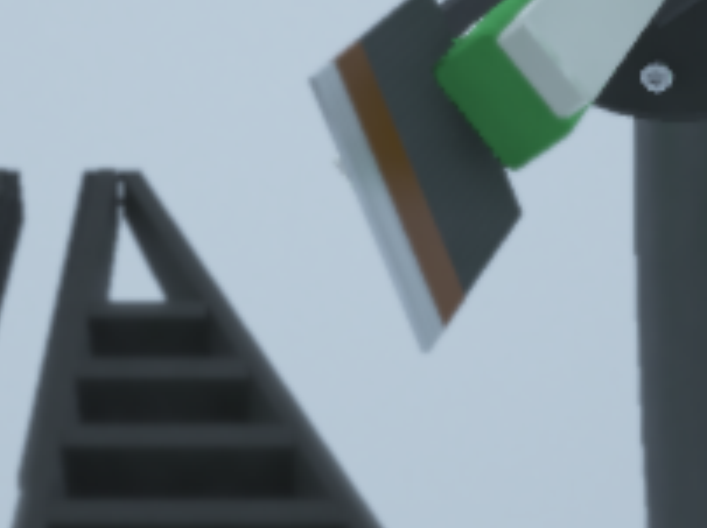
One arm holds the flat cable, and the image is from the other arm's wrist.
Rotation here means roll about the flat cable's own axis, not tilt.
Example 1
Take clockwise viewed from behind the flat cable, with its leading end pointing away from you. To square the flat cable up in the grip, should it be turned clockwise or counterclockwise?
Clockwise
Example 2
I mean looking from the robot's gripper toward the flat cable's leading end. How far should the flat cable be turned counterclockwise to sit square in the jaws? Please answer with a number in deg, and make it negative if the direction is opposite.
-19
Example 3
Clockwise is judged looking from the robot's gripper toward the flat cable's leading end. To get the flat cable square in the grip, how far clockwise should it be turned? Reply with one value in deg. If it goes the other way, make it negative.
19
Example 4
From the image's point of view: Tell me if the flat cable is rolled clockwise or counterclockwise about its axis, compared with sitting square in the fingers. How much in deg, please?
Clockwise, 19°
